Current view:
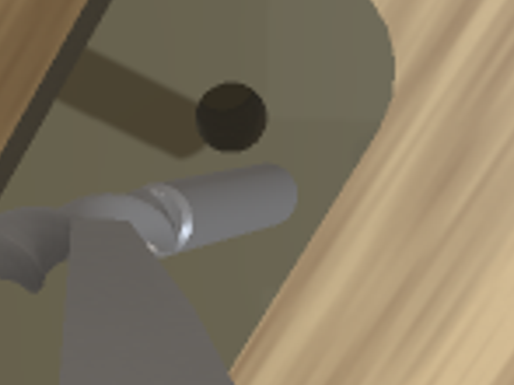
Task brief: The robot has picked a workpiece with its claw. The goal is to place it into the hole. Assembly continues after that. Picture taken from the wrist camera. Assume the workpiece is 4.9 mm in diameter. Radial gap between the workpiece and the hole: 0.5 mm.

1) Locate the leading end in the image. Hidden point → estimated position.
(268, 194)
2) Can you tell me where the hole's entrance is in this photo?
(231, 117)
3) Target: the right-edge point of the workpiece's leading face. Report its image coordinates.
(293, 194)
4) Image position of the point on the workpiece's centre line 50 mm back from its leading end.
(35, 248)
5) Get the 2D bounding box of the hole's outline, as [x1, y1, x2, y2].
[195, 82, 266, 152]
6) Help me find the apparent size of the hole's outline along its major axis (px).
72 px
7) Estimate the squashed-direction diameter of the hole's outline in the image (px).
70 px
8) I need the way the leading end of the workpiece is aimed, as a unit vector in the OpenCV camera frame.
[0.33, -0.12, 0.93]
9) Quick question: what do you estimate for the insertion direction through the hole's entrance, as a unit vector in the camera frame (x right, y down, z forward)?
[0.01, -0.32, 0.95]
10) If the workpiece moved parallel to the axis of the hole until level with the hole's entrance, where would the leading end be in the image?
(261, 164)
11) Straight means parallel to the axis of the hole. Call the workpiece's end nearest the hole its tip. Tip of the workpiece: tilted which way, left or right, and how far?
19° to the right
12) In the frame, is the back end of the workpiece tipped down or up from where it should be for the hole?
up
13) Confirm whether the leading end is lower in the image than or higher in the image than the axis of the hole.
lower
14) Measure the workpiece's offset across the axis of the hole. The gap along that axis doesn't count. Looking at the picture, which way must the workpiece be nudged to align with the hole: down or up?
Up
